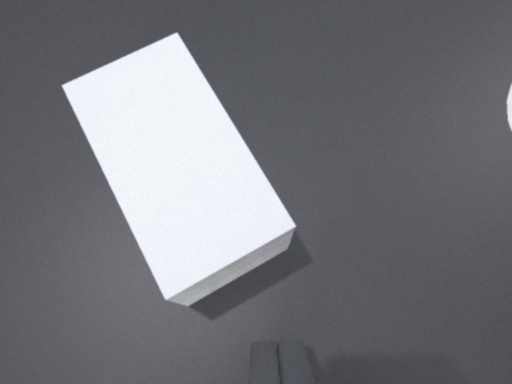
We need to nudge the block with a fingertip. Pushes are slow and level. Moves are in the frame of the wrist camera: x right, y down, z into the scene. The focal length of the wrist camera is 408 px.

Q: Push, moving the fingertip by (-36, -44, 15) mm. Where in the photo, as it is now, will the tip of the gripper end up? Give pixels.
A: (174, 227)

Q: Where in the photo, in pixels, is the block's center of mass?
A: (182, 173)

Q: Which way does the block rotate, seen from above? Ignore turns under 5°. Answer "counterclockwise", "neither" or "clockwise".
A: clockwise
